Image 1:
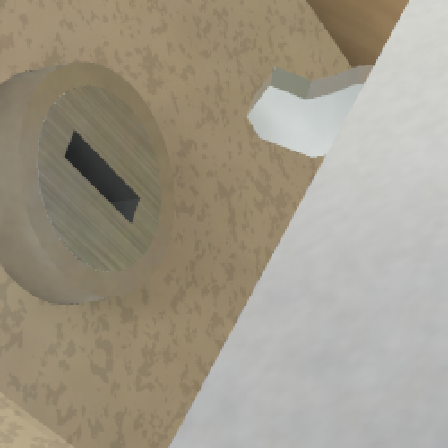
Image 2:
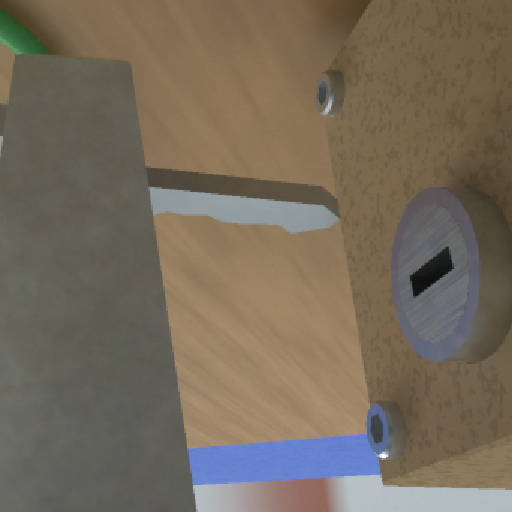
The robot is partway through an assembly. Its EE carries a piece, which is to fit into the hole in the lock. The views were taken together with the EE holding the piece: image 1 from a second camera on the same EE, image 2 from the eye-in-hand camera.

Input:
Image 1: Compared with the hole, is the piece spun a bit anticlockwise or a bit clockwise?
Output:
clockwise
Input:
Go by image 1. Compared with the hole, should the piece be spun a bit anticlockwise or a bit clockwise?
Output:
anticlockwise
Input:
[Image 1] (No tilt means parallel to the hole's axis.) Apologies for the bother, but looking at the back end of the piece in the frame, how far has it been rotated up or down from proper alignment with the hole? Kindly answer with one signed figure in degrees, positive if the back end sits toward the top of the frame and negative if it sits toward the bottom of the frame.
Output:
-2°
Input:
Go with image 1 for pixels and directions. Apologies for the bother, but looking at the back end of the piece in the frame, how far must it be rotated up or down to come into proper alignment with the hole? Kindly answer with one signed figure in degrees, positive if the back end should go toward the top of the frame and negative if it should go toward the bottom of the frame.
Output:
+2°
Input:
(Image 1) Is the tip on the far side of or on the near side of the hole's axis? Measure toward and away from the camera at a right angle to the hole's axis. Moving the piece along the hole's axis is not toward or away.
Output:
far side
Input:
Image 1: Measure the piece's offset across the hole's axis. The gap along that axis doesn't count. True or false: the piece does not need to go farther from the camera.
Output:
True
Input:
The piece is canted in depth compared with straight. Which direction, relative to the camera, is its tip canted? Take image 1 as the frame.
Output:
Toward the camera
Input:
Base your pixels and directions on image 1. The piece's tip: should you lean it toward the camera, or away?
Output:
away
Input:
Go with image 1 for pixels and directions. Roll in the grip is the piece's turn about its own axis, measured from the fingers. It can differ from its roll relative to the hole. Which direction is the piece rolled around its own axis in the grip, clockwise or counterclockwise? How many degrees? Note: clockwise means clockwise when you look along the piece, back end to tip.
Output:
0 degrees
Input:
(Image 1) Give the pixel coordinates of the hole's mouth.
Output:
(103,178)
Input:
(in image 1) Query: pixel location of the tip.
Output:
(256,117)
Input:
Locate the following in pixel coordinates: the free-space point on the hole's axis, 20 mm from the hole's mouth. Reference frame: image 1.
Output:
(351,132)
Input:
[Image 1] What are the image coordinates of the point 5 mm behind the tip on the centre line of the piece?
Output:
(318,108)
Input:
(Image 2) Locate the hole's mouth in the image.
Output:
(431,272)
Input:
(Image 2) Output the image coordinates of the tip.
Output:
(333,213)
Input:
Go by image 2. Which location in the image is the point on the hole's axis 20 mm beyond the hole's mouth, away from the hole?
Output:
(239,263)
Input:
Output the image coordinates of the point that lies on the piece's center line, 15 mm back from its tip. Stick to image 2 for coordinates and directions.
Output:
(191,198)
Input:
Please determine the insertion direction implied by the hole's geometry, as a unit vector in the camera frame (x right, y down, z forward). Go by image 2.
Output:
[1.00, 0.06, 0.08]
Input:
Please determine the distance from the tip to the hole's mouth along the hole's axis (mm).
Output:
10 mm
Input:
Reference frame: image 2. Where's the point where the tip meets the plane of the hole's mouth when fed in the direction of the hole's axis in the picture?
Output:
(429,218)
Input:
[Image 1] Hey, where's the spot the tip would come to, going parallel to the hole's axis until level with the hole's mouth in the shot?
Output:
(136,140)
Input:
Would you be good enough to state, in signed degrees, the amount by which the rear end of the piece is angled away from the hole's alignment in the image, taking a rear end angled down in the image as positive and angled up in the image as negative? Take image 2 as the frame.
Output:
-3°
